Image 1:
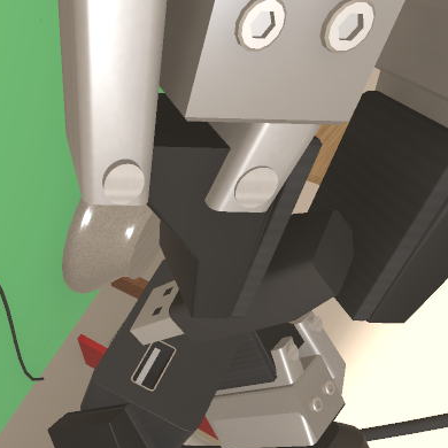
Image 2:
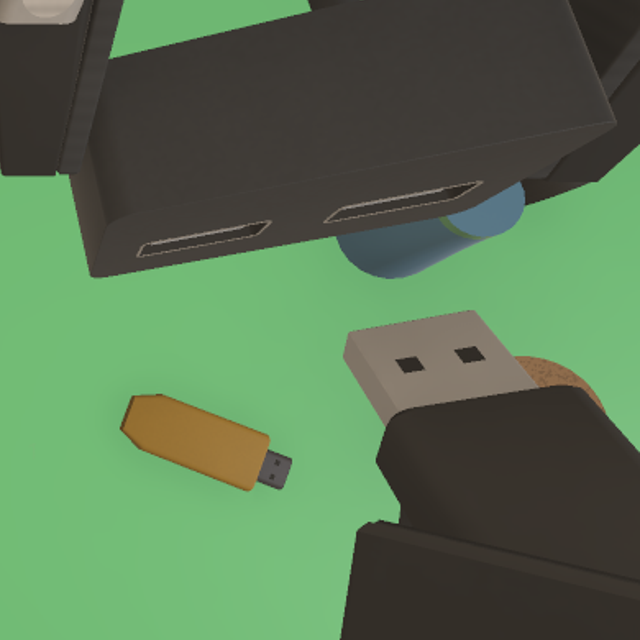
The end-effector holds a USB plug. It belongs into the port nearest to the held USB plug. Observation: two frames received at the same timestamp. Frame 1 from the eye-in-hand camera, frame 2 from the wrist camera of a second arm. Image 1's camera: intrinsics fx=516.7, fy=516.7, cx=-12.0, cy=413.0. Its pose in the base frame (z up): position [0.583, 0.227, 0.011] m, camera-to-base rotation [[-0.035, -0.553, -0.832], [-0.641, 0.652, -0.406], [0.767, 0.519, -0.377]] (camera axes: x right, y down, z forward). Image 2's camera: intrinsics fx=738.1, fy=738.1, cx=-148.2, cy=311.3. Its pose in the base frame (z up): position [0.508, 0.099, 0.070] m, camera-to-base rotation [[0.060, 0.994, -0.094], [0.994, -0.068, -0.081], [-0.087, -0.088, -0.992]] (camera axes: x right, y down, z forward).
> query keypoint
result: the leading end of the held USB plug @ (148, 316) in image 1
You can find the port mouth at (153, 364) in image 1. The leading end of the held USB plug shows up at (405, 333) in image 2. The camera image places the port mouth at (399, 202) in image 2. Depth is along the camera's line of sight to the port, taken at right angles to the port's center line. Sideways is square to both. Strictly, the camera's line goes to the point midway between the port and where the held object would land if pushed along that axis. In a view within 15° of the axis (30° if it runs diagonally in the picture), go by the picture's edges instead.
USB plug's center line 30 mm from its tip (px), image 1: (294, 266)
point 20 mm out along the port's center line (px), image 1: (185, 309)
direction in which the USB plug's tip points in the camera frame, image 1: [-0.47, 0.09, 0.88]
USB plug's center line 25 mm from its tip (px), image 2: (561, 550)
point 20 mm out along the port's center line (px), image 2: (460, 393)
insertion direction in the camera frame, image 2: [-0.13, -0.97, 0.22]
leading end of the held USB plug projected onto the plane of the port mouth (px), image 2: (370, 220)
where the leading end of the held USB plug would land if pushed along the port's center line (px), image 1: (131, 351)

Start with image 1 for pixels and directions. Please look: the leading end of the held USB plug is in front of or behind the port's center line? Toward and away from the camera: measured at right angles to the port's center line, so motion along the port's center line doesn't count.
behind

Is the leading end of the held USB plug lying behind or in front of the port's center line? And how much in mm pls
behind, 0.6 mm

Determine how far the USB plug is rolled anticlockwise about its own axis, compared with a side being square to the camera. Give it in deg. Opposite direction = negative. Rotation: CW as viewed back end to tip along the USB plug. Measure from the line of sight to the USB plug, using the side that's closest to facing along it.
33.3

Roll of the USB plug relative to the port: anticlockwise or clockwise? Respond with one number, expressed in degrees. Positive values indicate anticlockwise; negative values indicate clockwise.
1.9

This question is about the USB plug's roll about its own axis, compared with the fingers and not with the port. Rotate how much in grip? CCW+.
+33.3°

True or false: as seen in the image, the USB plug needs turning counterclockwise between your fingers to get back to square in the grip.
True

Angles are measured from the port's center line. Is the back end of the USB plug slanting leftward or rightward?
It slants rightward.

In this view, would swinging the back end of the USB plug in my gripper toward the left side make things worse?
No

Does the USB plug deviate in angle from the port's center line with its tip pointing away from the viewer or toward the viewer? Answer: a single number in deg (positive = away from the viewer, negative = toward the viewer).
1.6

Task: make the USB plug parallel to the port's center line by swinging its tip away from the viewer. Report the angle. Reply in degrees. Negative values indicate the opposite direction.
-1.6

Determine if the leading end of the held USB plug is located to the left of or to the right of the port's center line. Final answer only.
left

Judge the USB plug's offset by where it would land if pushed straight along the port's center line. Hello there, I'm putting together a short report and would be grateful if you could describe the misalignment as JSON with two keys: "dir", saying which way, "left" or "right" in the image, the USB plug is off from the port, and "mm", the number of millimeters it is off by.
{"dir": "left", "mm": 5.6}

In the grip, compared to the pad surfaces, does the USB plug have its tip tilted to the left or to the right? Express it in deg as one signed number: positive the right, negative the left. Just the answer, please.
-27.9

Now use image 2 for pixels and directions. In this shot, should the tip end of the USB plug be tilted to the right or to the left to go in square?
It should be tilted to the right.

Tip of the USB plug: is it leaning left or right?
Left.
